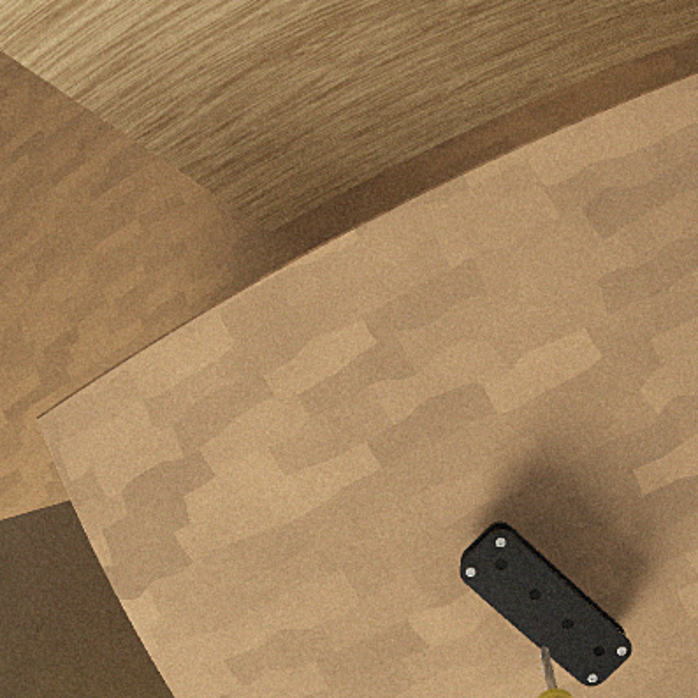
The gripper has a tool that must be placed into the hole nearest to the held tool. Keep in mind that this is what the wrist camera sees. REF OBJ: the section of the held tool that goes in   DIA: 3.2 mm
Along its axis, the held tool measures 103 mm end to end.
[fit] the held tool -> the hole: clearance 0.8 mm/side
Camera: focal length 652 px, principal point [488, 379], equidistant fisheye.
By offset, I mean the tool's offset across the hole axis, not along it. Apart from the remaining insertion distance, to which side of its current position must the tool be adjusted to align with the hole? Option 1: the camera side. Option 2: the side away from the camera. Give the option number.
2
